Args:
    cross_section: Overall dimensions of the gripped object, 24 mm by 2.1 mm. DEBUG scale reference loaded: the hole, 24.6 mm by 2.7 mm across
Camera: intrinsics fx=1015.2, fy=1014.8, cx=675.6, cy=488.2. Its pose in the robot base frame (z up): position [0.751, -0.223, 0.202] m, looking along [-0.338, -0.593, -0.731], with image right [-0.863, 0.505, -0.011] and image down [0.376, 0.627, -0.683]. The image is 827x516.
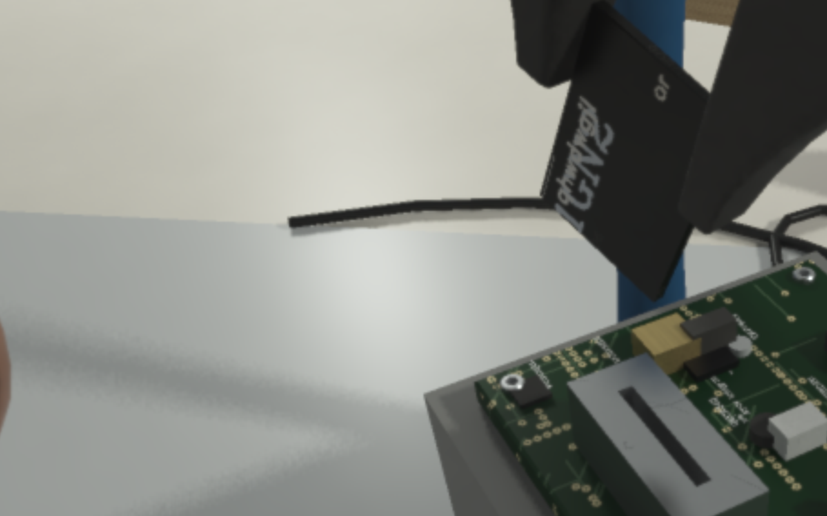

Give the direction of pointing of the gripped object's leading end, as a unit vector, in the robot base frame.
[0.19, -0.31, -0.93]

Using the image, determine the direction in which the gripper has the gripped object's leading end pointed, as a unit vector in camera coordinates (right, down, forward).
[-0.31, 0.51, 0.80]

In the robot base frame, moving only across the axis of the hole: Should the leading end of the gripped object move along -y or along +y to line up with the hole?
+y

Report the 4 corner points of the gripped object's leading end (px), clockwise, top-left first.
(539, 196), (549, 191), (662, 297), (653, 303)

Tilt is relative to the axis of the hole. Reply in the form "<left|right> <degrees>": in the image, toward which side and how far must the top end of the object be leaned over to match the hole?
left 18.1

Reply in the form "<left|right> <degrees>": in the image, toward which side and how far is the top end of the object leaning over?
right 18.1

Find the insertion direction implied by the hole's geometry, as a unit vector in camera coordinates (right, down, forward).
[0.01, 0.68, 0.73]

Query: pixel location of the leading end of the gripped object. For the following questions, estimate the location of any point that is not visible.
(600, 246)

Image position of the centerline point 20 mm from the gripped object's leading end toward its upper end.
(638, 138)

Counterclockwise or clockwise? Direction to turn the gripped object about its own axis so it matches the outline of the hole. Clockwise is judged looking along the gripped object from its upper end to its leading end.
clockwise

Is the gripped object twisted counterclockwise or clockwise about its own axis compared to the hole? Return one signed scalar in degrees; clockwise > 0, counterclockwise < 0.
-19.1

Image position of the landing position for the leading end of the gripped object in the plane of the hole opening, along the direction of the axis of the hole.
(610, 374)

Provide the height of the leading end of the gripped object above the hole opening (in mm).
24.5

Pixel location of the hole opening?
(662, 433)

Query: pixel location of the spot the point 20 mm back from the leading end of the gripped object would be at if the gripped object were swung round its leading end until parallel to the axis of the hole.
(590, 116)

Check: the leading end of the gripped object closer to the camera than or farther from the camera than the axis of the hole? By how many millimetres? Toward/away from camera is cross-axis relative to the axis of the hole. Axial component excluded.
14.5 mm farther

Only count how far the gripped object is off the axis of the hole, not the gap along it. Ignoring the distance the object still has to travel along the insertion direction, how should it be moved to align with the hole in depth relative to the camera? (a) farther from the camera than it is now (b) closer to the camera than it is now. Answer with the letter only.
b

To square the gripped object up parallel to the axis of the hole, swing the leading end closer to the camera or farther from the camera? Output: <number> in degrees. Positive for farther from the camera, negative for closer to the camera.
-11.6

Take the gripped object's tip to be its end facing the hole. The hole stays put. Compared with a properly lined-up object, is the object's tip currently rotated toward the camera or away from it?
The tip is rotated 11.6° away from the camera.

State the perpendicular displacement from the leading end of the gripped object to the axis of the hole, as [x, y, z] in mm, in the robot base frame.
[-0.5, 16.5, 0.0]

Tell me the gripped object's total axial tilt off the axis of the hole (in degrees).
21.4
